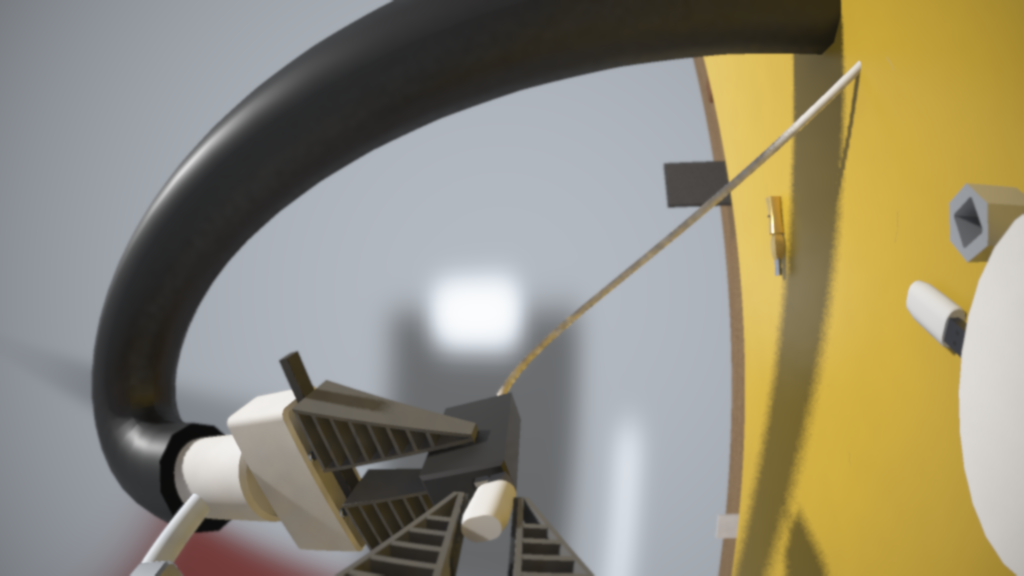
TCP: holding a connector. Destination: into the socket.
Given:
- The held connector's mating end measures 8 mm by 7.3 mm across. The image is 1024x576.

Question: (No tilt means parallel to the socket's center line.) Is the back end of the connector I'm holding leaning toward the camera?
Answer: Yes.
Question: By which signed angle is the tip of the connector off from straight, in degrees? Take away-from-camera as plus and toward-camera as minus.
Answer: +14°
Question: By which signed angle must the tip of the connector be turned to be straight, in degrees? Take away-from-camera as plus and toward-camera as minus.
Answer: -14°
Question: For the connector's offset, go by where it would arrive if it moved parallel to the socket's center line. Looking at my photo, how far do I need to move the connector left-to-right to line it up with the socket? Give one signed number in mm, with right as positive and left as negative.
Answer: -6.7 mm
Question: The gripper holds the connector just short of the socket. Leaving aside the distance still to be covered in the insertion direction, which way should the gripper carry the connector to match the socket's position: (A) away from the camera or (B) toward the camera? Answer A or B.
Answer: A
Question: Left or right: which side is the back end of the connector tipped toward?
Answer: Left
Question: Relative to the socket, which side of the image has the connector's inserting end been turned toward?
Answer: Right
